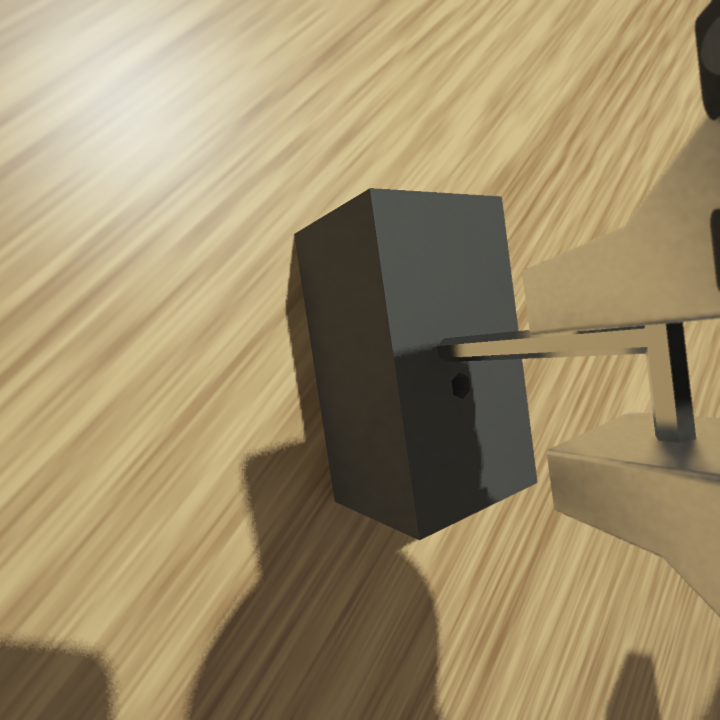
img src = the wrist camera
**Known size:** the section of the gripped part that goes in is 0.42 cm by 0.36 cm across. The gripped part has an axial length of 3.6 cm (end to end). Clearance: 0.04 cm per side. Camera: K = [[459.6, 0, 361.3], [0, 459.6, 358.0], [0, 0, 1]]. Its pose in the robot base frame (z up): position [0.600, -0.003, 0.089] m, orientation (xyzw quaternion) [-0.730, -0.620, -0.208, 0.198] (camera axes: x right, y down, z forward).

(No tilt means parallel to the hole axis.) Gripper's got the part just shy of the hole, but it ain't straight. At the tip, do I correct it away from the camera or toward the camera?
Away
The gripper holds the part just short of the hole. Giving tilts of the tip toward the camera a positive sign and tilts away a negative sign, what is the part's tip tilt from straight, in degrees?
+2.0°
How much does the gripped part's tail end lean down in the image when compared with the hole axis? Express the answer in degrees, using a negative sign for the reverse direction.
-0.4
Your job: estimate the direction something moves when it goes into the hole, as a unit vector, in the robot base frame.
[0.00, 0.00, -1.00]
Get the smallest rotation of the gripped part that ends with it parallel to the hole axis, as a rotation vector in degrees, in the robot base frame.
[2, 0, 0]
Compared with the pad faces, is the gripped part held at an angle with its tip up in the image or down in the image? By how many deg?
0.0°
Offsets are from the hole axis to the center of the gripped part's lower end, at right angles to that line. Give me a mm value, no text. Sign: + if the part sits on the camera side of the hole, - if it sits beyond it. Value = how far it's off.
5.6
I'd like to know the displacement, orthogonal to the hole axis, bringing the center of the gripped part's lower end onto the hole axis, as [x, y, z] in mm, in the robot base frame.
[7.1, 4.6, 0.0]
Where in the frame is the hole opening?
[460, 385]
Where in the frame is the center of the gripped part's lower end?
[444, 350]
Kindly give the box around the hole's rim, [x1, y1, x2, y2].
[451, 372, 470, 398]
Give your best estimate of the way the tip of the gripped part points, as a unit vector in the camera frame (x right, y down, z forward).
[-0.58, 0.04, 0.81]
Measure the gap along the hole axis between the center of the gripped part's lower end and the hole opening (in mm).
1.8
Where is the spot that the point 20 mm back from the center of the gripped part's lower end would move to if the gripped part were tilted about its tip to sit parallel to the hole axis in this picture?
[546, 343]
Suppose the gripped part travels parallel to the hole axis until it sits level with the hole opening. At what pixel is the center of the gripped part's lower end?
[437, 350]
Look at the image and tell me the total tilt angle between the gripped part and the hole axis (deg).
2.1
